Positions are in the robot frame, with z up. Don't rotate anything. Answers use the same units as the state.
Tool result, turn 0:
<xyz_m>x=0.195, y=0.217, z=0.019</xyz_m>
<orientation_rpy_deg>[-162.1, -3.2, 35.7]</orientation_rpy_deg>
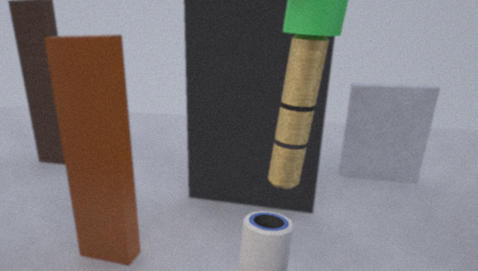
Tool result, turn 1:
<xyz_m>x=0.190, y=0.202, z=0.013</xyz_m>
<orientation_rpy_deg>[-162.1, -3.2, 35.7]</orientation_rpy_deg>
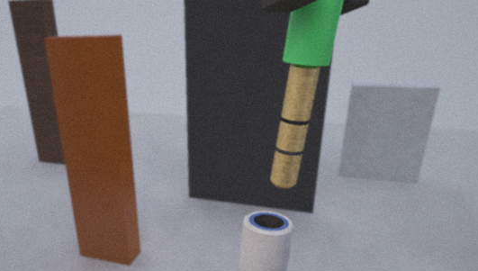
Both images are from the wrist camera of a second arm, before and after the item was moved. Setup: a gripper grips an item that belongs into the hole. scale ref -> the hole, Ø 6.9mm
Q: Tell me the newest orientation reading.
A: [-162.1, -3.2, 35.7]

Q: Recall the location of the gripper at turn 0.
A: x=0.195, y=0.217, z=0.019
